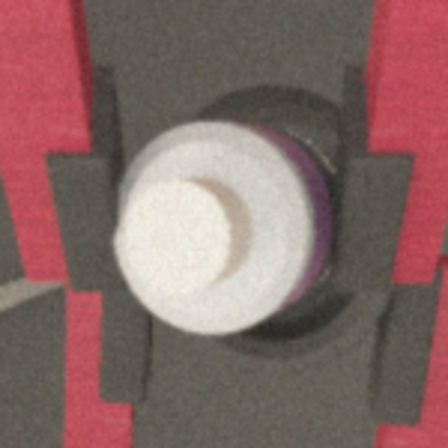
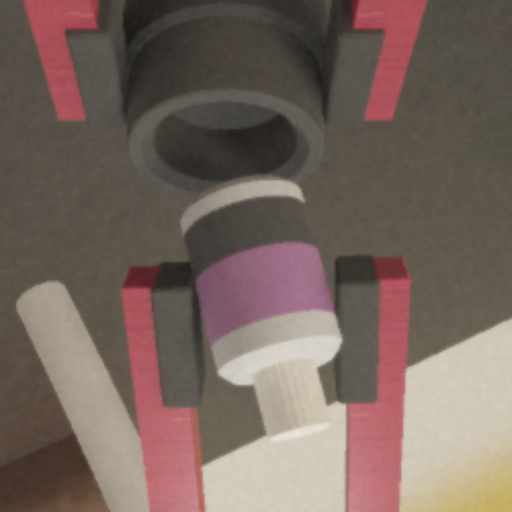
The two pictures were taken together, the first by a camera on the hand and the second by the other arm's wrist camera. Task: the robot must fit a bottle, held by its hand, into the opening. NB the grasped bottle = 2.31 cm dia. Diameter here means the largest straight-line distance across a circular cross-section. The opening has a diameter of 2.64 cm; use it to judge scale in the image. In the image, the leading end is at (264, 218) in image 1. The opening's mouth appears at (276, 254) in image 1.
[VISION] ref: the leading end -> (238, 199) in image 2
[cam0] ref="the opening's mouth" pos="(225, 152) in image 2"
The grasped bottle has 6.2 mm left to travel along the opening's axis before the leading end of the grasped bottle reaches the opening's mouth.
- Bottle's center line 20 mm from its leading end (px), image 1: (231, 225)
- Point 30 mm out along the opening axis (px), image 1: (284, 306)
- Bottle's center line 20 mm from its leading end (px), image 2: (265, 300)
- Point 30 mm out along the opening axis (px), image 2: (225, 305)
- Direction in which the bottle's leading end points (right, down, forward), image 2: [-0.24, -0.96, 0.17]
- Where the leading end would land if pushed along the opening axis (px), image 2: (238, 170)
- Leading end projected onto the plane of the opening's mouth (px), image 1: (263, 209)
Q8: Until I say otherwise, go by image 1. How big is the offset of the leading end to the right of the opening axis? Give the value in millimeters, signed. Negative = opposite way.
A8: -2
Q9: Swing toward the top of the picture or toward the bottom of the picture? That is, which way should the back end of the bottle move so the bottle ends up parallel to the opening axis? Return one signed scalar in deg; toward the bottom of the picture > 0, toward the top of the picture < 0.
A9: 8
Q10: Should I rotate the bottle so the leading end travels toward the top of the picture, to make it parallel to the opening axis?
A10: Yes
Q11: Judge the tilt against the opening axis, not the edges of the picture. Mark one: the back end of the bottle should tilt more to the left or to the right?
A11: right
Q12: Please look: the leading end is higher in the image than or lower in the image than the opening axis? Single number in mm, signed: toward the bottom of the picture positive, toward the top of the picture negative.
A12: -6
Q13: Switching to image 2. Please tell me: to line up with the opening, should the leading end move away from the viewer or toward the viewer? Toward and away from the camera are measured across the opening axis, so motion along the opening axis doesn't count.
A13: Toward
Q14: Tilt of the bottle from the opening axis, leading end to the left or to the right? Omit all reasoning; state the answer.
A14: Left
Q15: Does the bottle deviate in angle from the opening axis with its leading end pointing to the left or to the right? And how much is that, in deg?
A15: 14° left
